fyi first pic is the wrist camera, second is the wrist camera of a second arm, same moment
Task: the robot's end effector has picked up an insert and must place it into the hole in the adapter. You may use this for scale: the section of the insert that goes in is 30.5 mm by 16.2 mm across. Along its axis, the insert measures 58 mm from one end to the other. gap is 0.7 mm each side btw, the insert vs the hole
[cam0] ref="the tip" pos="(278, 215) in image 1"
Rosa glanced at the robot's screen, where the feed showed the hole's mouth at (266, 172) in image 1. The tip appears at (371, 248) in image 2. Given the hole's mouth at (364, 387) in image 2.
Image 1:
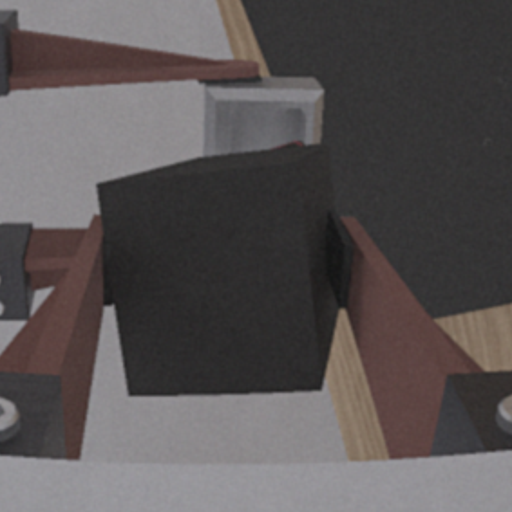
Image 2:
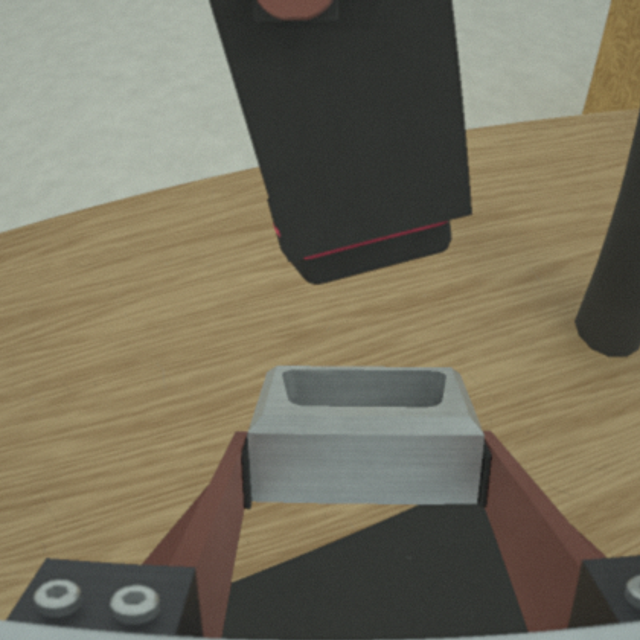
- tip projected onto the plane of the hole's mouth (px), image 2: (368, 387)
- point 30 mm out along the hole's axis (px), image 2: (367, 226)
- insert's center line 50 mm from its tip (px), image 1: (221, 273)
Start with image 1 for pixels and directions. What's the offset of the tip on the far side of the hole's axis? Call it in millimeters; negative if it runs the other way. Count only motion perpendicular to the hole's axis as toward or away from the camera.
+0.7
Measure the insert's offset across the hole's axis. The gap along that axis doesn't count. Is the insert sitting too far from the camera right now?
Yes
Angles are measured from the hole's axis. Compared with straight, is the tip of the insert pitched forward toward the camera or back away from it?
The tip is pitched back away from the camera.
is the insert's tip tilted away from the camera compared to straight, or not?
yes
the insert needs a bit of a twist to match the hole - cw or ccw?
cw
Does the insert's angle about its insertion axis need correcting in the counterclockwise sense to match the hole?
No.
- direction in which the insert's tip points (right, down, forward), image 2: [0.20, 0.78, 0.59]
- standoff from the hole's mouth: 26.0 mm
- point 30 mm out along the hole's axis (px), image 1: (280, 219)
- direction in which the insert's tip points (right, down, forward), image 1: [0.28, -0.06, 0.96]
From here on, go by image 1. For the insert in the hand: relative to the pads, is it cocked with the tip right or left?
right
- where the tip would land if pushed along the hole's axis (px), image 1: (266, 175)
